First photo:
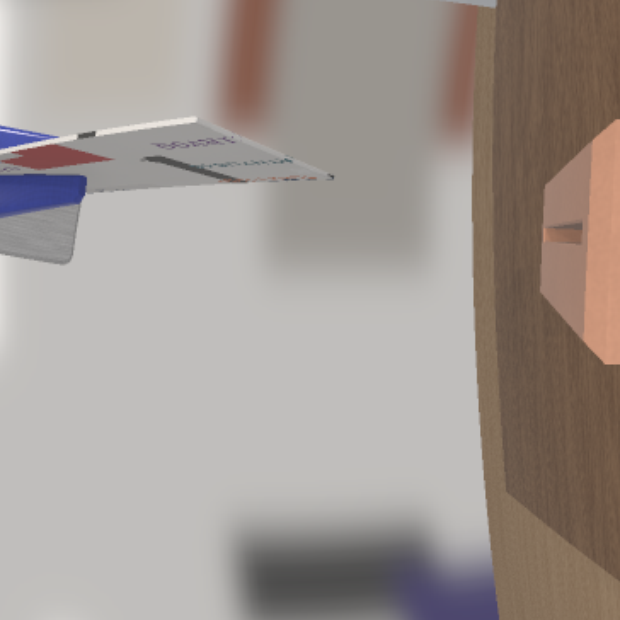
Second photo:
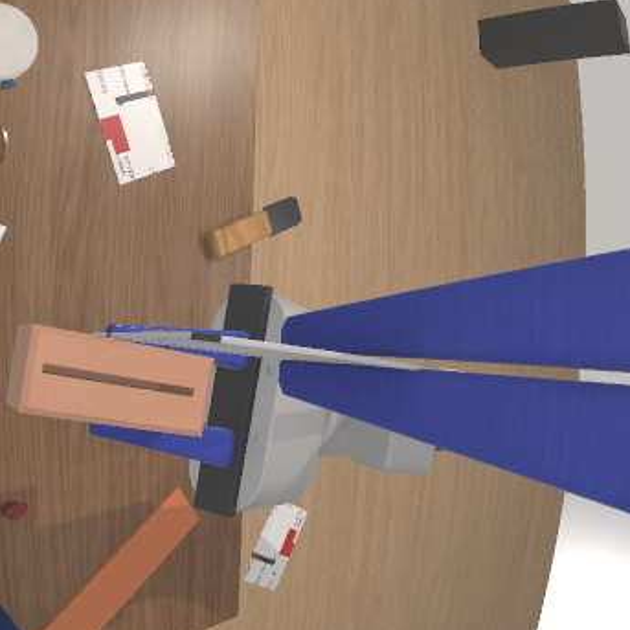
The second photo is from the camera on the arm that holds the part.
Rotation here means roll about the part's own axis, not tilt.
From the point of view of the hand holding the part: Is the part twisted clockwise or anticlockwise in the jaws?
Clockwise

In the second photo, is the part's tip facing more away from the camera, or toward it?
Away

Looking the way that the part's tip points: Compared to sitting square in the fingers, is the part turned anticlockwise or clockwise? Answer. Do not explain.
Clockwise
